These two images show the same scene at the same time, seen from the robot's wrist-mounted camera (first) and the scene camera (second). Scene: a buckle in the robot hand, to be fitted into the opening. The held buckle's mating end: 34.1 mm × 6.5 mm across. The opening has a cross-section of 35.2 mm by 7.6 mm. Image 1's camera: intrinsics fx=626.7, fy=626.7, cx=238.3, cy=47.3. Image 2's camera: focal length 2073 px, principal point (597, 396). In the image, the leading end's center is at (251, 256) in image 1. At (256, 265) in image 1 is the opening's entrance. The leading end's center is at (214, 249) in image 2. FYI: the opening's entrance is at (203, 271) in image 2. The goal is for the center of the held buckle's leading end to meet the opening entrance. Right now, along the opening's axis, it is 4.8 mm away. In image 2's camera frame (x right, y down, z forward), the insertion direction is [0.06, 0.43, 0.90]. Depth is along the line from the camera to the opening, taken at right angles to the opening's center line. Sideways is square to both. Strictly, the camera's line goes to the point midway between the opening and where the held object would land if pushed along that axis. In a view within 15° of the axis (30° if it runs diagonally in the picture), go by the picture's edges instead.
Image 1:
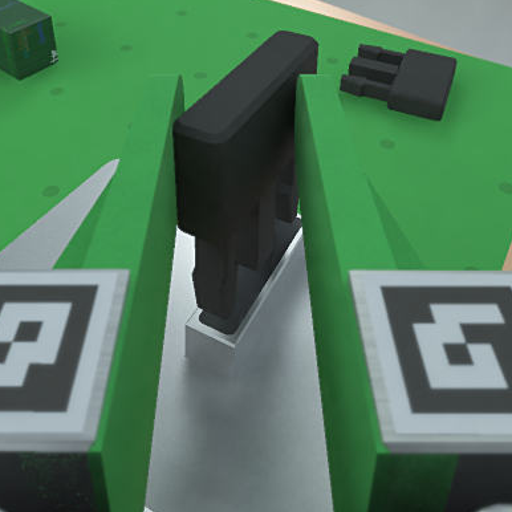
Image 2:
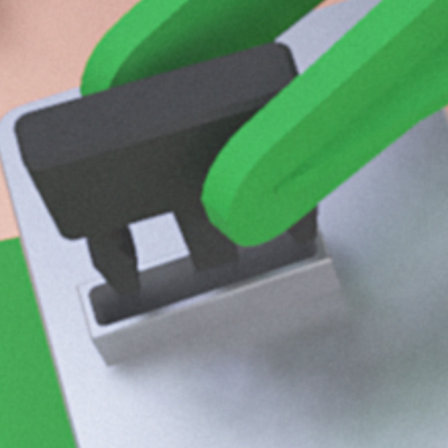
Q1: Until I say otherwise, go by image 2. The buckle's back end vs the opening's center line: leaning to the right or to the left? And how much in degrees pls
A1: 2° right
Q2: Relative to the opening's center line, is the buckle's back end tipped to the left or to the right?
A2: right
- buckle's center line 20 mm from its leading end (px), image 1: (252, 175)
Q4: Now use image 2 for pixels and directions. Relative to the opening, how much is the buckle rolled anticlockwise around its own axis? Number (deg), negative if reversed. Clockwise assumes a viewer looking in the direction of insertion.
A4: -1
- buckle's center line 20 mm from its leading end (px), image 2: (187, 182)
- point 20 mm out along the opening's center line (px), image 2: (171, 204)
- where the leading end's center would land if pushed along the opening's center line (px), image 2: (221, 265)
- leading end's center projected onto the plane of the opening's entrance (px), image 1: (249, 274)
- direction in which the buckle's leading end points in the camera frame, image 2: [0.02, 0.41, 0.91]
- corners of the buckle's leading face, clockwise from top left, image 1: (270, 204), (297, 214), (226, 321), (195, 306)
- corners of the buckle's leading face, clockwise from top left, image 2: (109, 261), (307, 203), (318, 238), (119, 297)
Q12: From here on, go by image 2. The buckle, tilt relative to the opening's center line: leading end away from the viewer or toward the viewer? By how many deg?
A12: 2° away
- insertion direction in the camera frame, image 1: [-0.04, 0.90, 0.44]
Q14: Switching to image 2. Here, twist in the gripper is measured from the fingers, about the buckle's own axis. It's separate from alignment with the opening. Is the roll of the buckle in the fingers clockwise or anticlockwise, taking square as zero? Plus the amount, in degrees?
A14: 28° clockwise
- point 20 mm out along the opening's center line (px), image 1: (261, 186)
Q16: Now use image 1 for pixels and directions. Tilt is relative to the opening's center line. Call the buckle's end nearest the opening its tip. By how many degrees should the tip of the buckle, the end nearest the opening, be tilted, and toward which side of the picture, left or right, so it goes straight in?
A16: 2° to the left
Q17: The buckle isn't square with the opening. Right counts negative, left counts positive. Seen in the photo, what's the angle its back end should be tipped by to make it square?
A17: -2°
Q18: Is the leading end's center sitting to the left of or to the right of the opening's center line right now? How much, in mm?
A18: 1.1 mm left
